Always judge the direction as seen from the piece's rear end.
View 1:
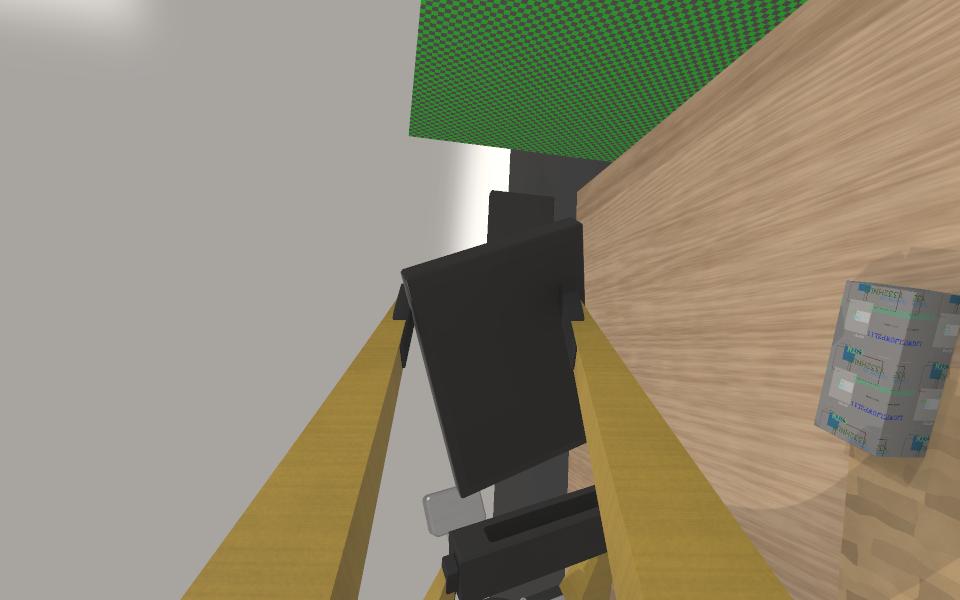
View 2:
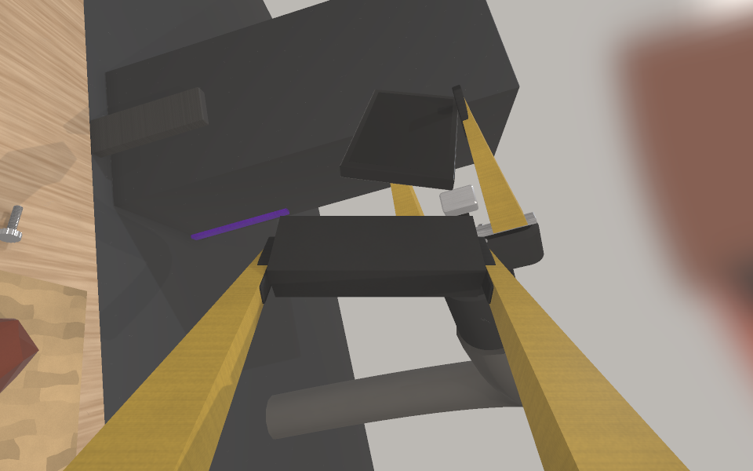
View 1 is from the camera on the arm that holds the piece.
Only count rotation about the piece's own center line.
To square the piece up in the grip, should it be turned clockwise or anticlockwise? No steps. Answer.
clockwise

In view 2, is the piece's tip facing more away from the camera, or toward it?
toward
